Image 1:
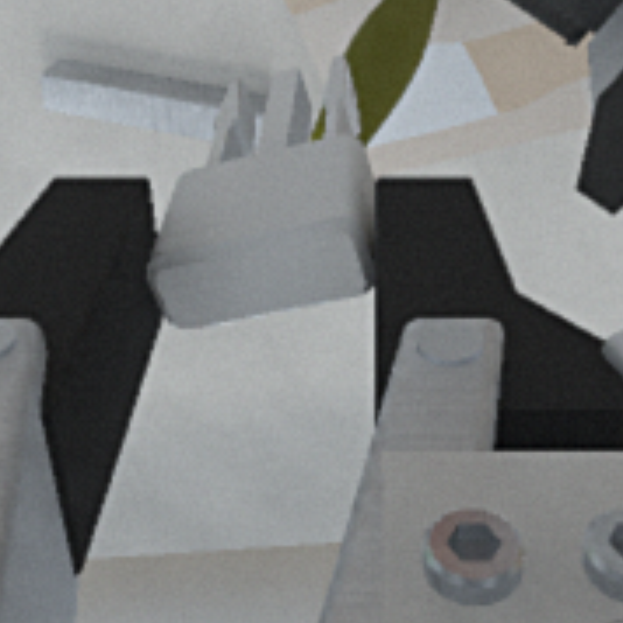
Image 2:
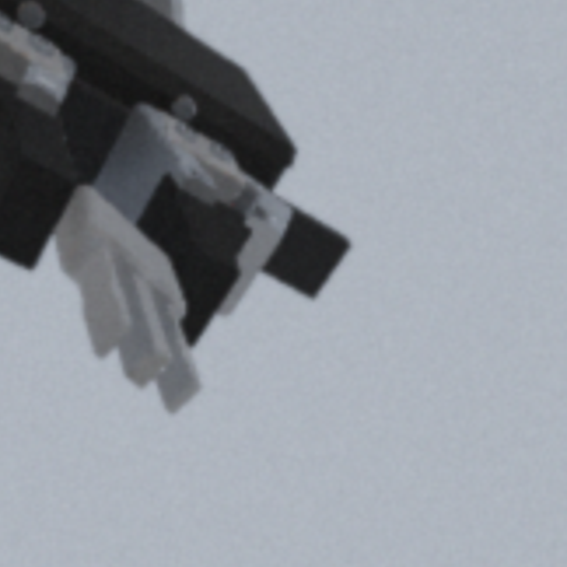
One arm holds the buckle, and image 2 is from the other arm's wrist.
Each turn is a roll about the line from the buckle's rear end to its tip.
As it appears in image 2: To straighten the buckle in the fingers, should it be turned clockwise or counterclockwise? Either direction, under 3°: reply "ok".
counterclockwise
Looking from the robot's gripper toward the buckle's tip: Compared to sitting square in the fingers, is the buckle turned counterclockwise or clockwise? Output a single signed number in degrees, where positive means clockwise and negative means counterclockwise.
-14.4
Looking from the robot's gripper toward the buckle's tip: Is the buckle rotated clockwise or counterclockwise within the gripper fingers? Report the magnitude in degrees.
counterclockwise, 14.4°
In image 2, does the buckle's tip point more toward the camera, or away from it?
toward
